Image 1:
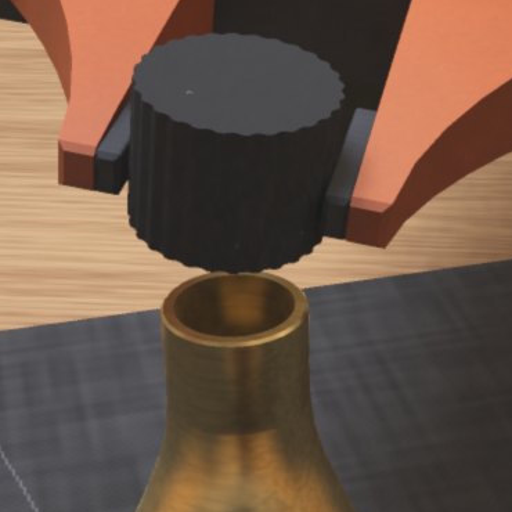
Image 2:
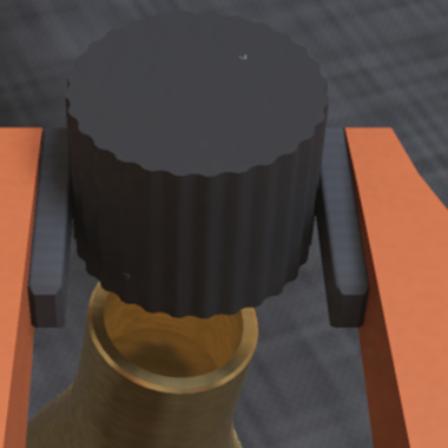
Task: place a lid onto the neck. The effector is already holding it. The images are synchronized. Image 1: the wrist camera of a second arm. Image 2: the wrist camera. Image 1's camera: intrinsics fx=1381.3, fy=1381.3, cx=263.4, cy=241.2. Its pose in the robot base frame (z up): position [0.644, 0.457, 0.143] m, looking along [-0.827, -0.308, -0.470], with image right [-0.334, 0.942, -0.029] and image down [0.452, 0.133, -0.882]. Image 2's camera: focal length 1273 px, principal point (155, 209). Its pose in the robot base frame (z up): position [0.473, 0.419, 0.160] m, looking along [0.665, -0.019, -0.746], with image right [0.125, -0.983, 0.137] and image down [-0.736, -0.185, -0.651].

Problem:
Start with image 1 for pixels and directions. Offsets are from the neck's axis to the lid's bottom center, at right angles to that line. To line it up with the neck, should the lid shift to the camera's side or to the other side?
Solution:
the other side
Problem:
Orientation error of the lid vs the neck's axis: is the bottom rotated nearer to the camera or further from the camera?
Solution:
Further
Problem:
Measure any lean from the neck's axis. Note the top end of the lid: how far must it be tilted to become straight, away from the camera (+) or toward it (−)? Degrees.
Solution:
7°
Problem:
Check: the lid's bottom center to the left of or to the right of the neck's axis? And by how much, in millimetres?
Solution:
0 mm
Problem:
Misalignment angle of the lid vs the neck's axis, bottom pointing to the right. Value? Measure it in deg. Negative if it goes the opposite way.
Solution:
-6
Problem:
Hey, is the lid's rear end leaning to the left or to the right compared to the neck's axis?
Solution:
Right
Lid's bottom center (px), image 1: (227, 215)
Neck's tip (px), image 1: (234, 304)
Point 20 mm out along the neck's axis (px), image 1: (225, 113)
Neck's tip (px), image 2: (173, 318)
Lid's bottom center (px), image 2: (192, 229)
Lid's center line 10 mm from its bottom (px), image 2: (195, 131)
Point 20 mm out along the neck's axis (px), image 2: (214, 154)
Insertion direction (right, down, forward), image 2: [-0.14, 0.65, 0.75]
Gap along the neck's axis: 10 mm
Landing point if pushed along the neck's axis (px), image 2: (173, 307)
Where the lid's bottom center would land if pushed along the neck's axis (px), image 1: (231, 310)
